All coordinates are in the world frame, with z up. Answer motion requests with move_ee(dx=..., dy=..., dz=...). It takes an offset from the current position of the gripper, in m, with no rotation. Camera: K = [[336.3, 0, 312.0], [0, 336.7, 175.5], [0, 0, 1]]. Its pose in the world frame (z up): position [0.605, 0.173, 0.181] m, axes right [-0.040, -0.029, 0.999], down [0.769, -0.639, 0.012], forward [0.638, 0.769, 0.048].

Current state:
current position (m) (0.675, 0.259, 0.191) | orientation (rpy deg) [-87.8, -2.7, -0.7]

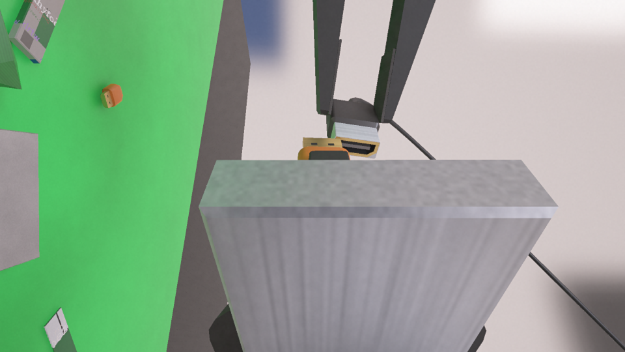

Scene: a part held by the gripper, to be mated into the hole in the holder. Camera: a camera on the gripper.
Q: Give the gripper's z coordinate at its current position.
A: 0.191 m
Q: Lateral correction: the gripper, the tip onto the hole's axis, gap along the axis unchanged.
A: move_ee(dx=0.002, dy=-0.001, dz=0.013)
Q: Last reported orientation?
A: [-87.8, -2.7, -0.7]
